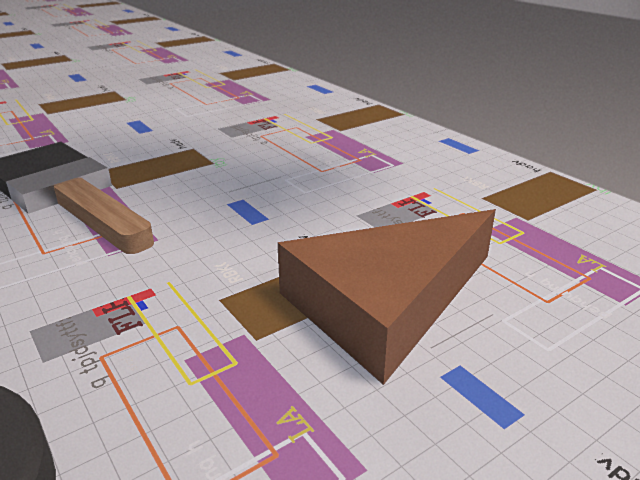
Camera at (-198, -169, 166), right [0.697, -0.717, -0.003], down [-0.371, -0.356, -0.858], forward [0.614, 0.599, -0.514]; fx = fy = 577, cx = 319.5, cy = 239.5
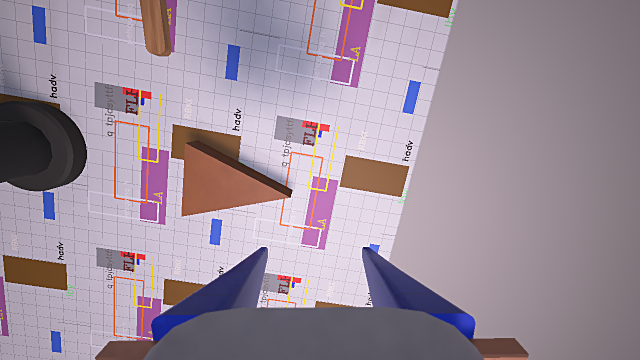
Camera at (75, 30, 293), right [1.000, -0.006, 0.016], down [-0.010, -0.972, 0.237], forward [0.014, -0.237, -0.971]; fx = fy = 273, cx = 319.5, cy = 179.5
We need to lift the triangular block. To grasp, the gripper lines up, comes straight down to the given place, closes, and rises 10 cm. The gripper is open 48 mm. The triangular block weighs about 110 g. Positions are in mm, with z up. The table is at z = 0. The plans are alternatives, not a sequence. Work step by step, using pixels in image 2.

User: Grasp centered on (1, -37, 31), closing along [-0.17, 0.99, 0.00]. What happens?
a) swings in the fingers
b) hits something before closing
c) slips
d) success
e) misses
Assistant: Open fingertips: (234, 160) and (246, 206)
Their height above the table: 31 mm
Way in: clear.
Between the pads: nothing. They close 3 mm short of it.
Answer: e

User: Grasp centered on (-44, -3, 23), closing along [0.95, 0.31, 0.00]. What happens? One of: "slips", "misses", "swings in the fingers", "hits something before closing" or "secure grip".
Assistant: Open fingertips: (171, 156) and (216, 140)
Their height above the table: 23 mm
Way in: clear.
The fingers overlap it by 6 mm from their tips.
They meet a corner or a slope.
That's too steep for friction to hold.
Answer: slips
